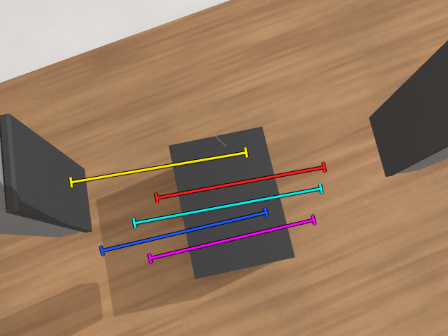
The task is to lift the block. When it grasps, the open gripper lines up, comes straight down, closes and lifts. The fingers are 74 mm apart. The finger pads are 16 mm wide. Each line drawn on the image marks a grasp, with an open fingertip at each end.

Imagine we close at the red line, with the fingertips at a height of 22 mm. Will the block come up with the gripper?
Yes
